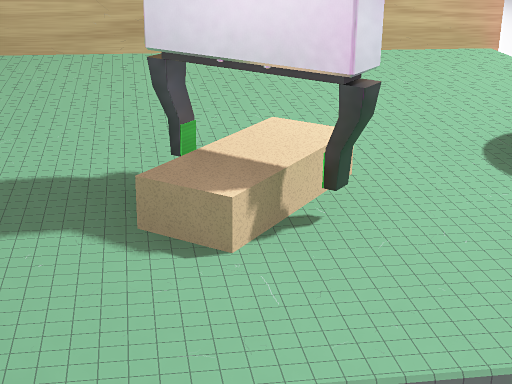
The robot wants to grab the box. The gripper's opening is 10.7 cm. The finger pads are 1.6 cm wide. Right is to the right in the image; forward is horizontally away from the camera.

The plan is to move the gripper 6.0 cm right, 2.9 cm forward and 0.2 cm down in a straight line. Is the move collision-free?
No
